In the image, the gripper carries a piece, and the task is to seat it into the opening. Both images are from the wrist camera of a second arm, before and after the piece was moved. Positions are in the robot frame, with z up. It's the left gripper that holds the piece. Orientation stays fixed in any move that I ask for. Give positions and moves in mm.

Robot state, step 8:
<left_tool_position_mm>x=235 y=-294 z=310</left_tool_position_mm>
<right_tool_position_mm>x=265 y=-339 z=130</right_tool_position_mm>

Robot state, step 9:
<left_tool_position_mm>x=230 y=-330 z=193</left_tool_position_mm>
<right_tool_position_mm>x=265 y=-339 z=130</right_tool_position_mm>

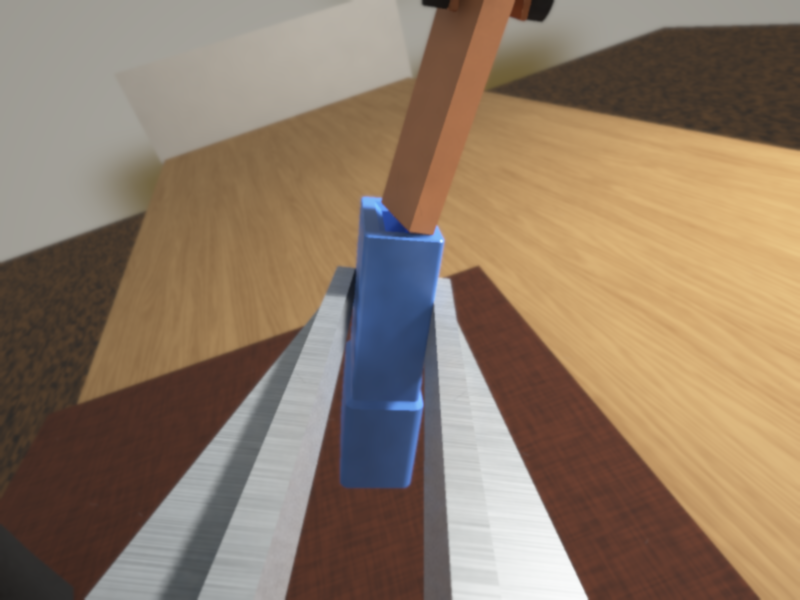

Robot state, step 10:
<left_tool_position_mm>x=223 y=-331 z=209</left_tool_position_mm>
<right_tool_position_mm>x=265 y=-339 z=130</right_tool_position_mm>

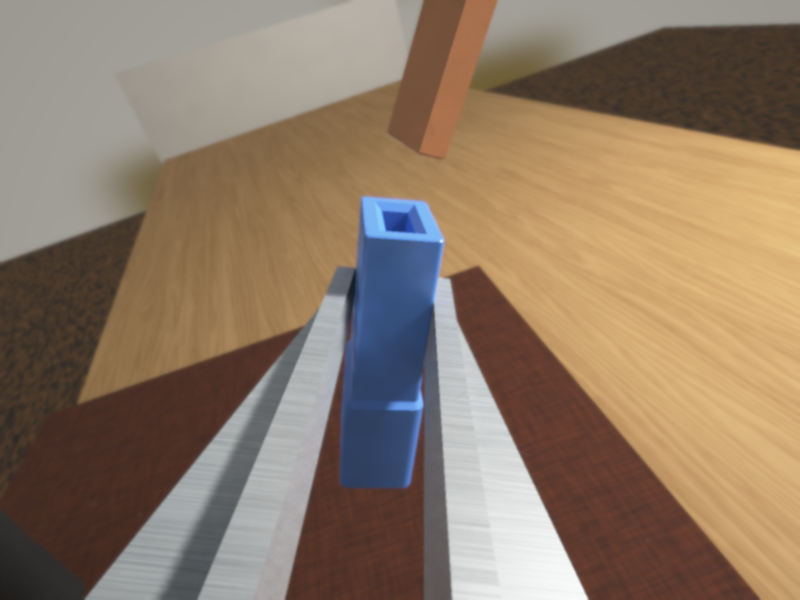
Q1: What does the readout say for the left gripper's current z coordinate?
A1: 209
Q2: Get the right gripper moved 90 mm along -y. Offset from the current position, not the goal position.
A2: x=0 y=-90 z=0
